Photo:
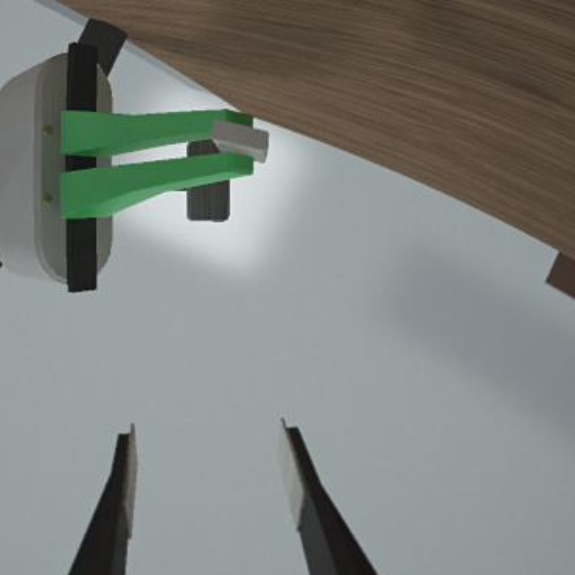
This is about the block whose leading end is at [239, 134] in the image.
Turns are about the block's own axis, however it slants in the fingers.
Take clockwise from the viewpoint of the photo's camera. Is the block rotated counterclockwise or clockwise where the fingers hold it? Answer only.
Clockwise
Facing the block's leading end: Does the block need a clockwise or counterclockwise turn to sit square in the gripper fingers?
Counterclockwise
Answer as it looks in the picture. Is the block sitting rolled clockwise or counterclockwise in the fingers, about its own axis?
Clockwise
